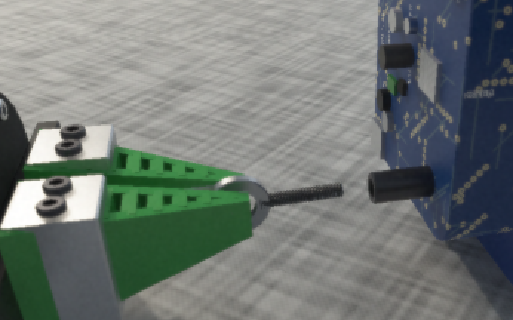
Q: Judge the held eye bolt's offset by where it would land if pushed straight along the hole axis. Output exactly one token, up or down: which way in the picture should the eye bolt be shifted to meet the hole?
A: down
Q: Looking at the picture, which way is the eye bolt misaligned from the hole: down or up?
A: Up
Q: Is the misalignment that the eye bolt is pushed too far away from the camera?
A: Yes
